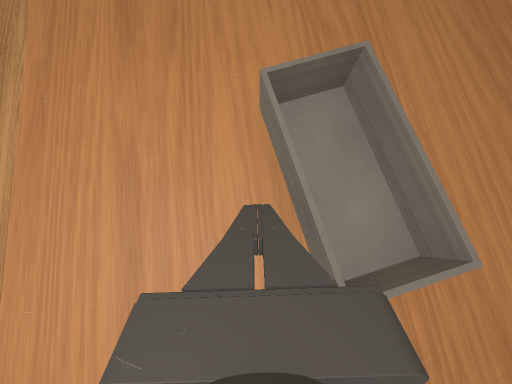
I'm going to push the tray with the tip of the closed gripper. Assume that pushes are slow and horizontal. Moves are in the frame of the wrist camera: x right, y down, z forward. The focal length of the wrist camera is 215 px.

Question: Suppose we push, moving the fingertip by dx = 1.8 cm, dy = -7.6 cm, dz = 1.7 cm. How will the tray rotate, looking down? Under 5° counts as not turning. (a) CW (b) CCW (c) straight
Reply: a
